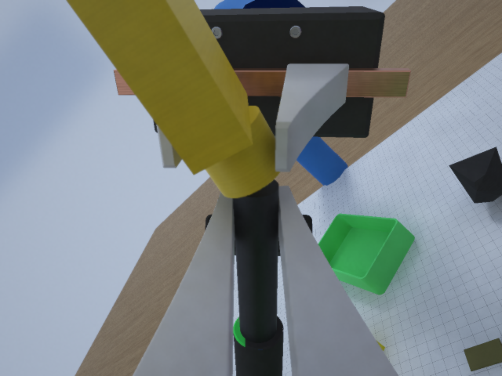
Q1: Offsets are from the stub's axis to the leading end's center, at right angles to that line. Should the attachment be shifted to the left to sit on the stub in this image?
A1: No
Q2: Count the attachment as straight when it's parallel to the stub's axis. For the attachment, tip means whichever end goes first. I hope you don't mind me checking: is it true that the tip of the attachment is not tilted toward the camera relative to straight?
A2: Yes
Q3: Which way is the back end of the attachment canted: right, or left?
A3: It's canted left.
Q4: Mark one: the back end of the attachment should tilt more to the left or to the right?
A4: right
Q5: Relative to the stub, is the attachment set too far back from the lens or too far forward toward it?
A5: Too far forward toward the lens, 4.5 mm.
